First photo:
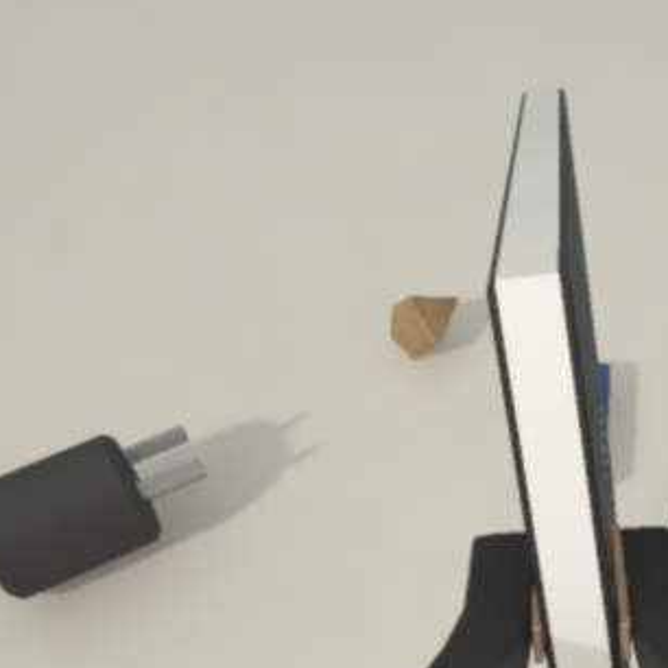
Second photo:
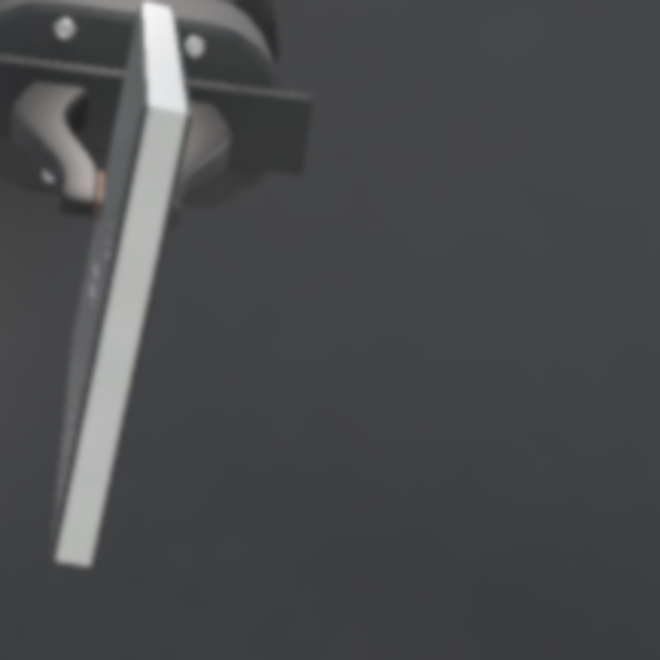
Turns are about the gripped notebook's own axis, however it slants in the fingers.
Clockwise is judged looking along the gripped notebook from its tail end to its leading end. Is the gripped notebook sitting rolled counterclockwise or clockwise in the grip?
Counterclockwise
